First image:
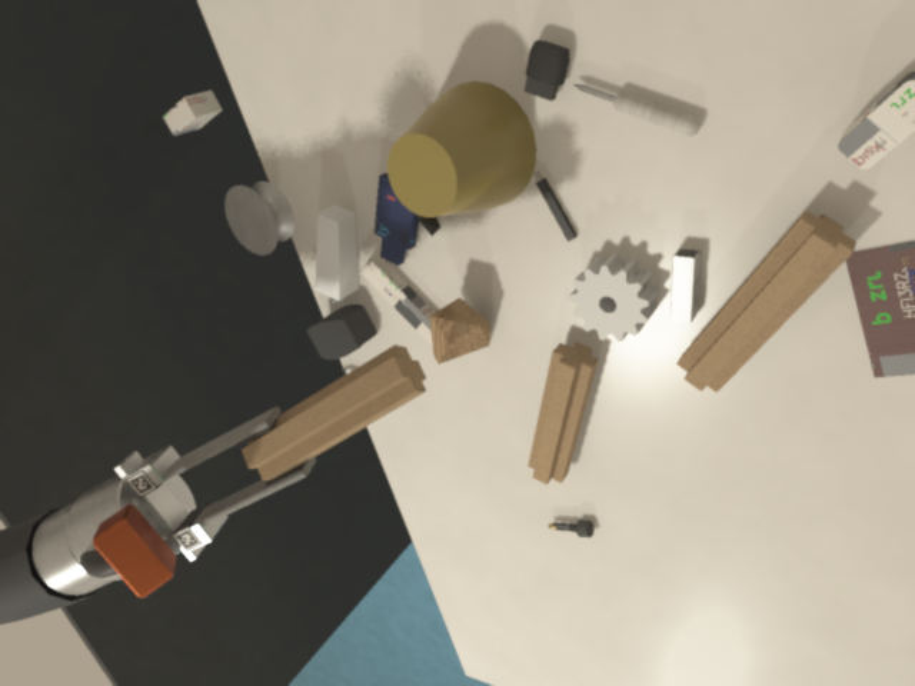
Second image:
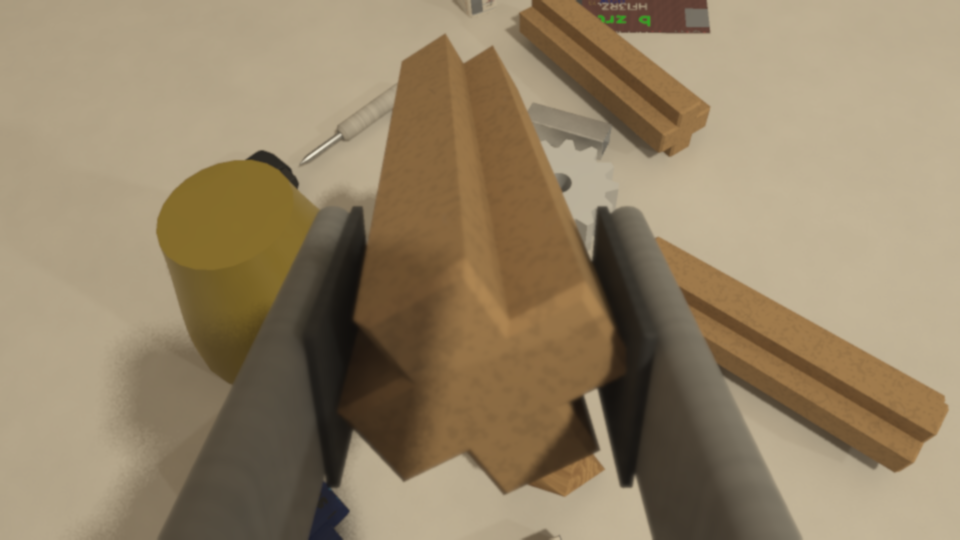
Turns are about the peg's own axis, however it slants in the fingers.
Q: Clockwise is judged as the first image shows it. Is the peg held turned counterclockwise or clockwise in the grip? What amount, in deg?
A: 31 degrees clockwise
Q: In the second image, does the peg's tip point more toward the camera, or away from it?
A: Away
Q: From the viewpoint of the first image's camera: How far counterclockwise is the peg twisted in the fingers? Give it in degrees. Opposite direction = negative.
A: -31
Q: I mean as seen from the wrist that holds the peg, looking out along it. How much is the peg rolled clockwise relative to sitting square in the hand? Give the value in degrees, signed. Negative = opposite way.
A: -31
